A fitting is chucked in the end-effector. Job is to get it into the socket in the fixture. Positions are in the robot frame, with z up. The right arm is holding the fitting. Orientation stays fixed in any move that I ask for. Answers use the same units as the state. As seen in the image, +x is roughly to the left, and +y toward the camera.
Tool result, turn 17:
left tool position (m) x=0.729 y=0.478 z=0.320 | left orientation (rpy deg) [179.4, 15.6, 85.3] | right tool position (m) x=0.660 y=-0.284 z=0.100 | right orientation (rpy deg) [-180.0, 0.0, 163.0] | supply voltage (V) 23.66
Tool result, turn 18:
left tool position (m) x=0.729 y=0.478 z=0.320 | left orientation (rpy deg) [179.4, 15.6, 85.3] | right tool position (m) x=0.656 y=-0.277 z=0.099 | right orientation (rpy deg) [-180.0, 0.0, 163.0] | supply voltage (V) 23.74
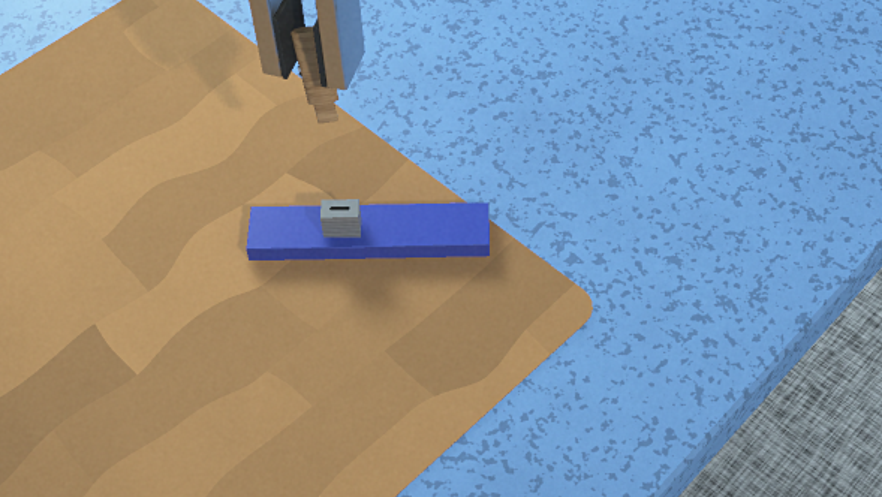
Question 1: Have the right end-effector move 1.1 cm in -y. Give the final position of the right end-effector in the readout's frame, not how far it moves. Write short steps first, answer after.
Now at x=0.656 y=-0.277 z=0.099
Move by x=0.000 y=-0.011 z=0.000
x: 0.656 + 0.000 = 0.656
y: -0.277 - 0.011 = -0.288
z: 0.099 + 0.000 = 0.099
Answer: x=0.656 y=-0.288 z=0.099

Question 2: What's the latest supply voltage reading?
23.74 V

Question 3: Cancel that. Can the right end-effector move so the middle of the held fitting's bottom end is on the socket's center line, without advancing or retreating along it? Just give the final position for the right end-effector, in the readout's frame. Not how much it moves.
x=0.657 y=-0.279 z=0.099
